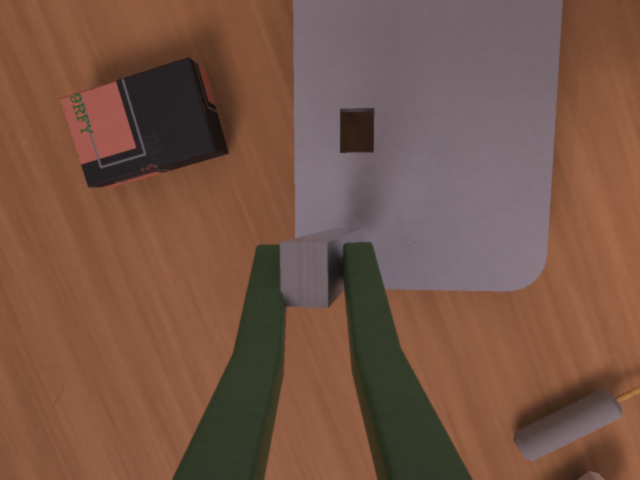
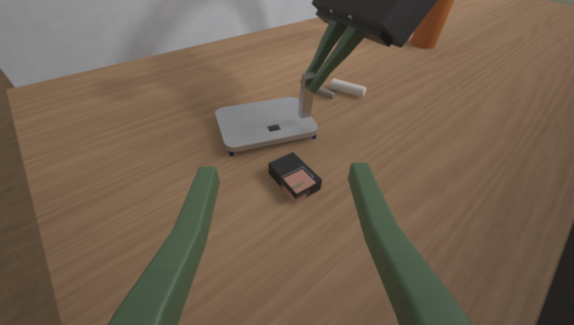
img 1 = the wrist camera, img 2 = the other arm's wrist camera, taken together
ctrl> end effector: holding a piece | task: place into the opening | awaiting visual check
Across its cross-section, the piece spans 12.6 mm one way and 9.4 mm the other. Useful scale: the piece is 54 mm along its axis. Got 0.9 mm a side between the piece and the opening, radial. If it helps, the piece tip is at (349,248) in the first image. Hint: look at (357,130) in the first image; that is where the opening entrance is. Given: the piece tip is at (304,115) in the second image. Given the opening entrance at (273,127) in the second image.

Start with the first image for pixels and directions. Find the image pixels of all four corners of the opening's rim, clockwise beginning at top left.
(340,108), (374,107), (373,152), (339,152)

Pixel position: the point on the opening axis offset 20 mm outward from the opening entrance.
(356,121)

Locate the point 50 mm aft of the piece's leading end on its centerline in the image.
(309,271)

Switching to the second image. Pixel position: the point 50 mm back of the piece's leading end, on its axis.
(308,79)

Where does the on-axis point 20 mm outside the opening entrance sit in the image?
(273,113)

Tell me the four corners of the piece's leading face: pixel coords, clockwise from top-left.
(297,113), (307,111), (310,116), (300,118)

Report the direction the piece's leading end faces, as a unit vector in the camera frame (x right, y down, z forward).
[-0.05, 0.61, 0.79]

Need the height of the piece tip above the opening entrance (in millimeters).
12.0 mm

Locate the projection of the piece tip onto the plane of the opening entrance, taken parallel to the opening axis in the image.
(303,123)

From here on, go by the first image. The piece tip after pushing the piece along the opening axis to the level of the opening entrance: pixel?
(350,243)

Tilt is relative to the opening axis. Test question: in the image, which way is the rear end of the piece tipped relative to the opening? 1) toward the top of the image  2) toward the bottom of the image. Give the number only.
1

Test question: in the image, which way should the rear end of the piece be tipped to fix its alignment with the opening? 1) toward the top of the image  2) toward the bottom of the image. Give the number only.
2

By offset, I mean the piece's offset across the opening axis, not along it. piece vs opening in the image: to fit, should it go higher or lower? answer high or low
high

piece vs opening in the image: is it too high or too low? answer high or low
low

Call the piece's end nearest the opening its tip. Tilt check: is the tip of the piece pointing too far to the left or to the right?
right

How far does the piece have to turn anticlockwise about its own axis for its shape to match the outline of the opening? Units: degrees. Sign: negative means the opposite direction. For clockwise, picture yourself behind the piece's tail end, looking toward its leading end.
-1
